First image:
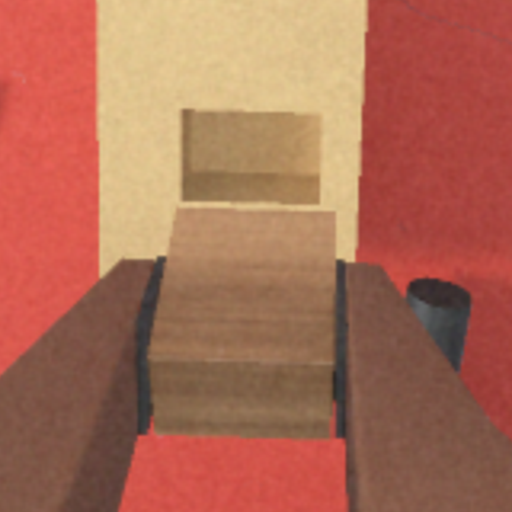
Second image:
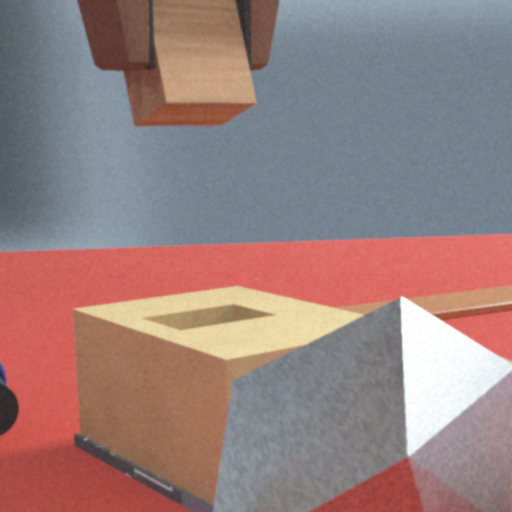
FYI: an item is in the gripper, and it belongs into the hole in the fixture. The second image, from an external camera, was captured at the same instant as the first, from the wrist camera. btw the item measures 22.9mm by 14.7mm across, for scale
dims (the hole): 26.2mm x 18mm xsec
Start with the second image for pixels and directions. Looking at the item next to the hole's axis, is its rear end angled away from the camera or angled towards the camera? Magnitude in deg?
17° away
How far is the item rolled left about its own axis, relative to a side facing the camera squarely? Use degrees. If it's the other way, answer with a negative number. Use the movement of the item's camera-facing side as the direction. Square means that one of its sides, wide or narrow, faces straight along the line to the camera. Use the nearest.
-34
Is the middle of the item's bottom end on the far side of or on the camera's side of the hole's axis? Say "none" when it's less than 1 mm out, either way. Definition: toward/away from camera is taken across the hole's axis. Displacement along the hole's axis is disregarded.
camera's side
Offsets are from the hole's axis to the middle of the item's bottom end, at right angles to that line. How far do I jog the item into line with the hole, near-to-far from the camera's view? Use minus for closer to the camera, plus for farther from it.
+4 mm
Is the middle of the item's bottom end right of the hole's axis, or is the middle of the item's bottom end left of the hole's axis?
left
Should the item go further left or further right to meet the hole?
right
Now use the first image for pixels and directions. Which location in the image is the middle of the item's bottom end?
[257, 246]
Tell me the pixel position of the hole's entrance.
[251, 157]
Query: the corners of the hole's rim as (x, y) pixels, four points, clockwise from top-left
[181, 109], [323, 113], [320, 205], [180, 200]
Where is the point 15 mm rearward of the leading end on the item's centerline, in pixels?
[249, 324]
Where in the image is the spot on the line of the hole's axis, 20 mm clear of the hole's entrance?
[244, 197]
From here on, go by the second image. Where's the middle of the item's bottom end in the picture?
[195, 115]
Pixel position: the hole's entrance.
[208, 316]
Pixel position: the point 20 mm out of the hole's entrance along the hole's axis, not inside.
[206, 230]
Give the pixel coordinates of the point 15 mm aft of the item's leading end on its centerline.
[182, 49]
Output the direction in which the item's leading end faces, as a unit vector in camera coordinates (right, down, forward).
[0.20, 0.98, -0.06]
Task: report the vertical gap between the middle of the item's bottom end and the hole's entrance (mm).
46
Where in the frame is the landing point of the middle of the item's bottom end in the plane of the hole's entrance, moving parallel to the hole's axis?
[202, 320]
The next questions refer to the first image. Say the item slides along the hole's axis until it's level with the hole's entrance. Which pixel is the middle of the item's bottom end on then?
[270, 144]
